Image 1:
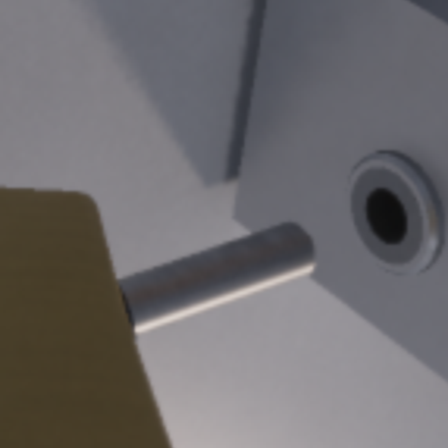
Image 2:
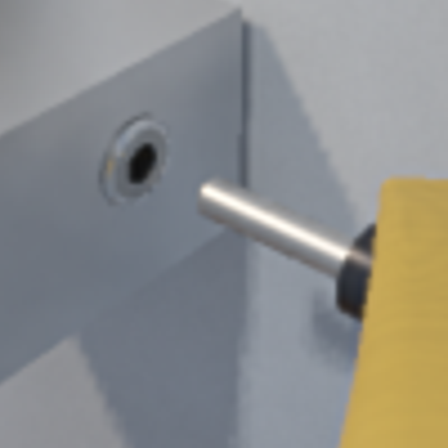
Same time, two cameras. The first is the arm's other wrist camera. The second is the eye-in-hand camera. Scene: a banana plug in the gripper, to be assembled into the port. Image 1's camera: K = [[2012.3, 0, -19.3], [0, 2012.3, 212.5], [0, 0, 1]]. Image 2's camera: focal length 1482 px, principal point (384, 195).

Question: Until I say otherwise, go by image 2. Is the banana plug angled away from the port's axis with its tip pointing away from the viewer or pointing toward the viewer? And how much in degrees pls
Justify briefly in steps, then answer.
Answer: If it were straight, the banana plug would be seen about 57° from end-on
It's seen about 58° from end-on
Its rear end leans 58 - 57 = 1° away from the viewer, so its tip points toward the viewer
So: 1 degree toward
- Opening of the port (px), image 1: (386, 216)
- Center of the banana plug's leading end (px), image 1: (301, 247)
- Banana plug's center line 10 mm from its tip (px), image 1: (189, 286)
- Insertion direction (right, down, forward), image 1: [0.83, -0.26, 0.50]
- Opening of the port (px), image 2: (141, 164)
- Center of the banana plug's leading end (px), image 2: (206, 194)
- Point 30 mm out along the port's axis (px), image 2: (400, 283)
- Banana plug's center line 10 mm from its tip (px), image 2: (292, 234)
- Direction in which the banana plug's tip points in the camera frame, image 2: [-0.83, -0.36, 0.43]
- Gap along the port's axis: 8.1 mm
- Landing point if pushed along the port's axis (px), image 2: (141, 164)
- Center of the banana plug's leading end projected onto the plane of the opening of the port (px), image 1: (386, 216)
